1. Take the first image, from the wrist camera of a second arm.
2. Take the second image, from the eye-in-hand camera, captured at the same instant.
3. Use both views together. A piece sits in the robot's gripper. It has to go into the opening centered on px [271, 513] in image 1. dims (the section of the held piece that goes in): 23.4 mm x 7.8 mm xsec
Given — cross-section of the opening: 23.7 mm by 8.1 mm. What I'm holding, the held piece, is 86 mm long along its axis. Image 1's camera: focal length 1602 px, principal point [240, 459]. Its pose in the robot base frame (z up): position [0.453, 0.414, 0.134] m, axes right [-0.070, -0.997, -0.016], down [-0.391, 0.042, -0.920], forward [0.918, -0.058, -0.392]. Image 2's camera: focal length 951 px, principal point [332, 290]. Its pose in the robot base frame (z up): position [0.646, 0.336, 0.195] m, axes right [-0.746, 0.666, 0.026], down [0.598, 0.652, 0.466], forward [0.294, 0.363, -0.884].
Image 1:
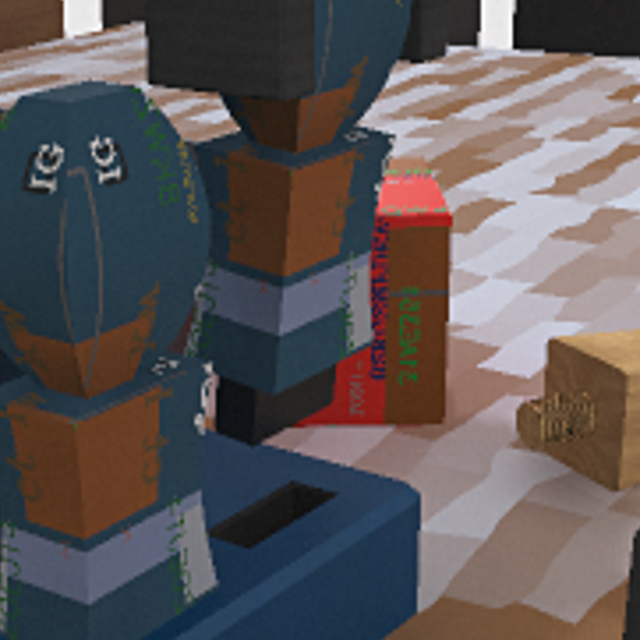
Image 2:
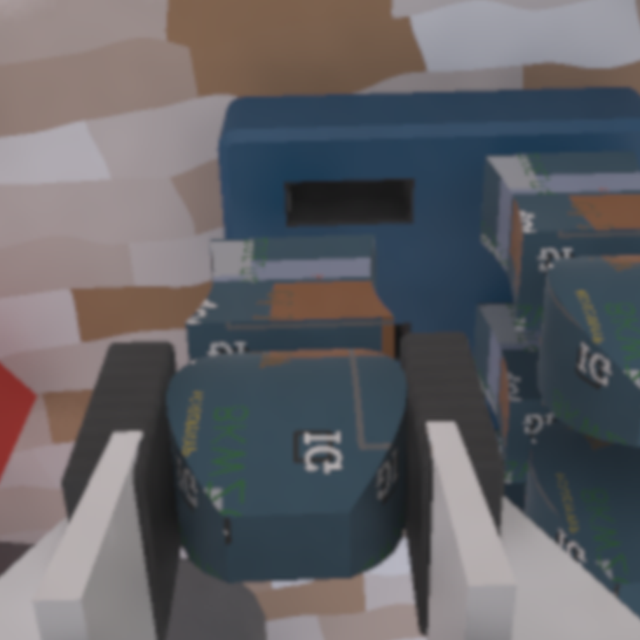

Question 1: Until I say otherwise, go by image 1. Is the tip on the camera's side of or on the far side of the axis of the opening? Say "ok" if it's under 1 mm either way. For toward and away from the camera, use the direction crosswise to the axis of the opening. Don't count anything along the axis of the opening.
Far side
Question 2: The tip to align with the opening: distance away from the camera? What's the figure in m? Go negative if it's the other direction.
-0.013
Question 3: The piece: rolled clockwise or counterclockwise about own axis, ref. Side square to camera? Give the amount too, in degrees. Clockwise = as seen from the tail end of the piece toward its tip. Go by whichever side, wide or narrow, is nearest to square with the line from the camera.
Clockwise, 34°
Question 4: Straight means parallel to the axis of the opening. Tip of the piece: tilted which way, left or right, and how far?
5° to the left
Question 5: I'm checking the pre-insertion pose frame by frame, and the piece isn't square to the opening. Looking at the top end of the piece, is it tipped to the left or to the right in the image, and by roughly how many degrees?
To the right, about 5°
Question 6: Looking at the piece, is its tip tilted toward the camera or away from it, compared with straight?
away
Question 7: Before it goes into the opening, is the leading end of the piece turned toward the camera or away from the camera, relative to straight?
away
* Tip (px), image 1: [274, 418]
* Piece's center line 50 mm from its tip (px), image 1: [299, 123]
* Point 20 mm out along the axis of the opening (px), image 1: [270, 398]
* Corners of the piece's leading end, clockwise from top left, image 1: [216, 432], [294, 392], [330, 405], [253, 447]
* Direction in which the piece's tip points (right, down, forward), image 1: [-0.06, 0.89, 0.45]
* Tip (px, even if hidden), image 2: [295, 262]
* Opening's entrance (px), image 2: [349, 202]
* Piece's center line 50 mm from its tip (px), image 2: [291, 387]
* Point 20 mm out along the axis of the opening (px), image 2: [354, 246]
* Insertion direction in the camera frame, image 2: [-0.03, -0.47, 0.88]
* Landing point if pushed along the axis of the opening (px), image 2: [295, 237]
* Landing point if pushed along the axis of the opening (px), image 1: [275, 481]
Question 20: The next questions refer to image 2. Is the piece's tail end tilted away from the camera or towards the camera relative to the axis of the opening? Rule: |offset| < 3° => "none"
Towards
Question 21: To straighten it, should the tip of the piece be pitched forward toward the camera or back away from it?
The tip should be pitched forward toward the camera.
